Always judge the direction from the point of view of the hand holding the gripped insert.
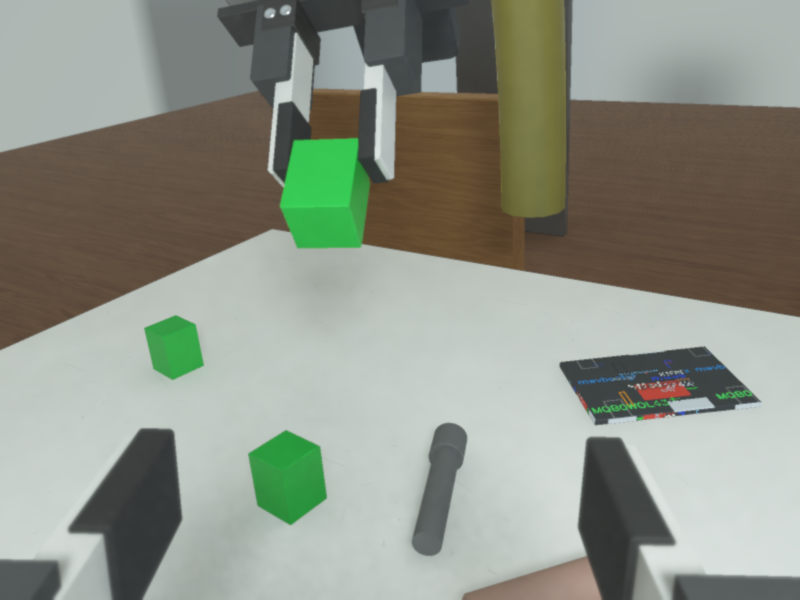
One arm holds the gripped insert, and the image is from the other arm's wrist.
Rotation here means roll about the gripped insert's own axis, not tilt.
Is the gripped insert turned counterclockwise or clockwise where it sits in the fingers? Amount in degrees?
counterclockwise, 8°
